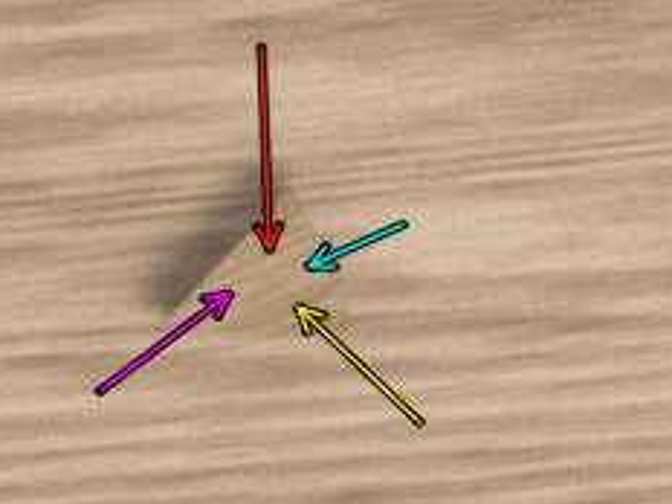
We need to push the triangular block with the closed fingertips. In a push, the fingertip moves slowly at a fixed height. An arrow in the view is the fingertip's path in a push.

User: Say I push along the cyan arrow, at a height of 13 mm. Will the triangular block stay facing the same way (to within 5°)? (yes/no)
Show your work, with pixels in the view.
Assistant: The push goes from (403, 224) to (309, 265).
In the view, it goes mostly left.
The center of mass is at (270, 282).
The push's line passes through the center of mass.
Pushing left, through the center of mass, slides it with almost no turn.
Answer: yes
